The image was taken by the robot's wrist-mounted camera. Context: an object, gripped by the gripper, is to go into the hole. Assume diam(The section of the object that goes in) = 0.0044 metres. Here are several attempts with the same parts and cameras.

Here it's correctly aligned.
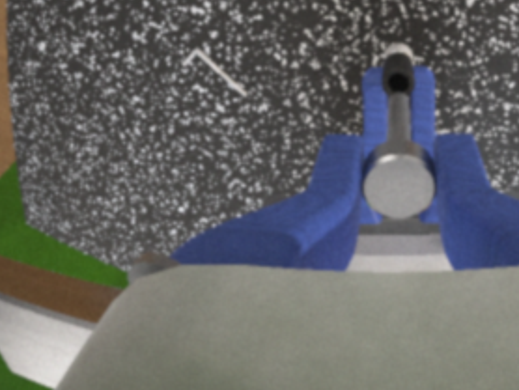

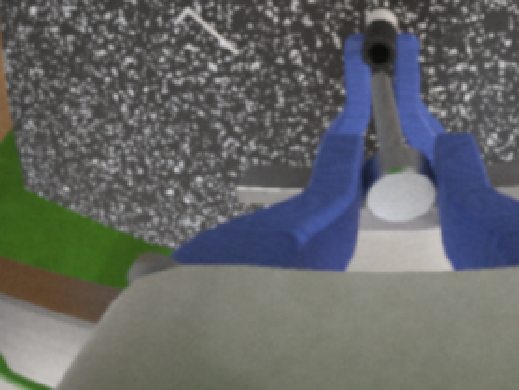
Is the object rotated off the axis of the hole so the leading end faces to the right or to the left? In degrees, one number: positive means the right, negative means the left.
-7

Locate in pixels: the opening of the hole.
(378, 54)

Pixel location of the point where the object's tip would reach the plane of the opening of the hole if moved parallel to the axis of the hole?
(381, 66)

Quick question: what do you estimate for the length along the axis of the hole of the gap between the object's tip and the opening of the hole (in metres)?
0.0078 m

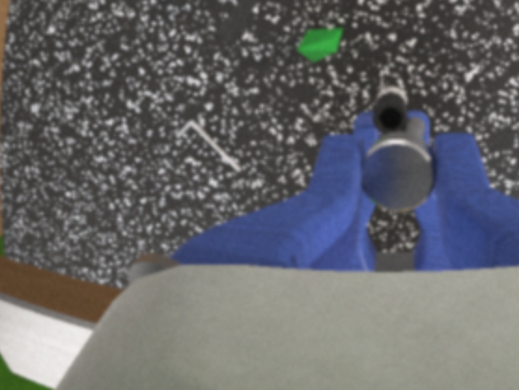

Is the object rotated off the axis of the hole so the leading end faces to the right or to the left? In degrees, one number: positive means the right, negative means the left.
6

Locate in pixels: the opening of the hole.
(390, 119)

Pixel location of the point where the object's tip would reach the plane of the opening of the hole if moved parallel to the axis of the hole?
(414, 121)

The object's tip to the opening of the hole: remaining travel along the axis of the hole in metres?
Hard to tell from nearly end-on: probably 0.0020 to 0.0150 m. A side view would settle it.

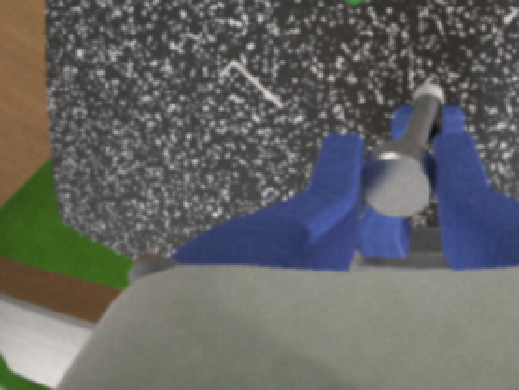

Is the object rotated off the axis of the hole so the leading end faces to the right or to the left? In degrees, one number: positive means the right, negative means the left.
6

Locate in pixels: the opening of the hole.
(426, 129)

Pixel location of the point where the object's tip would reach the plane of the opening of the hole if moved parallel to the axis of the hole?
(428, 88)

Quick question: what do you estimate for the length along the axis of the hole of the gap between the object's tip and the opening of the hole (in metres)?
0.0094 m

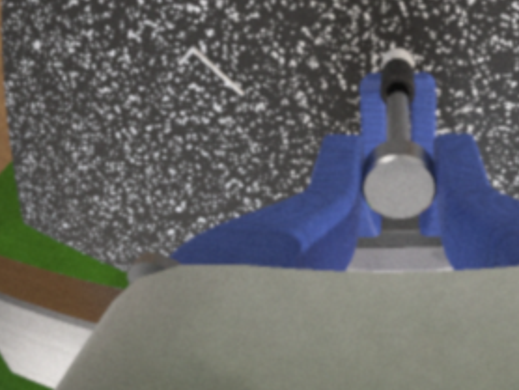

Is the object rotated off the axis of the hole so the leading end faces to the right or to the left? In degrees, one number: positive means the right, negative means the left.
0

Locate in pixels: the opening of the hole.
(397, 93)

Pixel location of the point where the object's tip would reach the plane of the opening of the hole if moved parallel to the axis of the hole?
(397, 94)

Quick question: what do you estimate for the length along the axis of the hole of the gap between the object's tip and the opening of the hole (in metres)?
0.0045 m

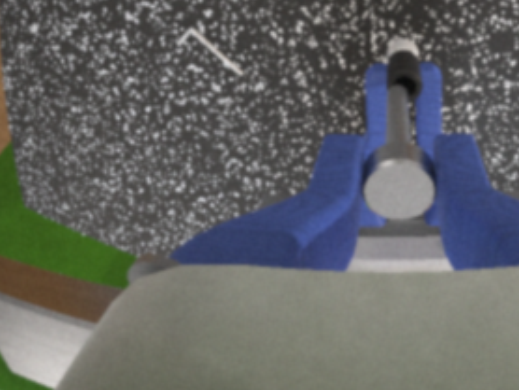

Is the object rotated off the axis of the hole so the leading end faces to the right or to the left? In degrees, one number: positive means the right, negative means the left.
0

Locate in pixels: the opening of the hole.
(404, 87)

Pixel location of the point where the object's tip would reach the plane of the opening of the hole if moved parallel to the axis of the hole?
(397, 87)

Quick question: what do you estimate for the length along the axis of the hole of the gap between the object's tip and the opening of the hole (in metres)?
0.0040 m

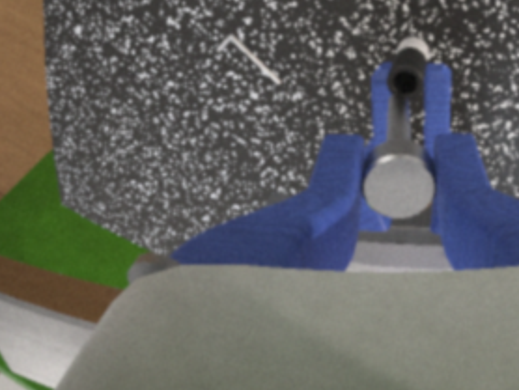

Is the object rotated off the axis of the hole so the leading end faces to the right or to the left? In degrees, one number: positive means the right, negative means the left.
-6

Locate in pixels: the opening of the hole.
(405, 83)

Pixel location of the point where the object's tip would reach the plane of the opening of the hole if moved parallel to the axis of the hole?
(398, 100)

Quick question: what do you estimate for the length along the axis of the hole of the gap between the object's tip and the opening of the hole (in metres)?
0.0008 m

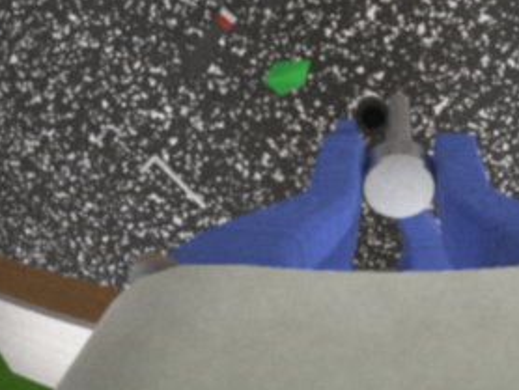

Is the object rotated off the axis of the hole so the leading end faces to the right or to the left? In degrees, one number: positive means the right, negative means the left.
4

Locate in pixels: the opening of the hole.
(373, 117)

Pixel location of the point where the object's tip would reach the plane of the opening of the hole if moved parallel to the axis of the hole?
(397, 101)

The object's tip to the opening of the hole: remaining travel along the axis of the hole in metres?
Hard to tell from nearly end-on: probably 0.0000 to 0.0110 m. A side view would settle it.
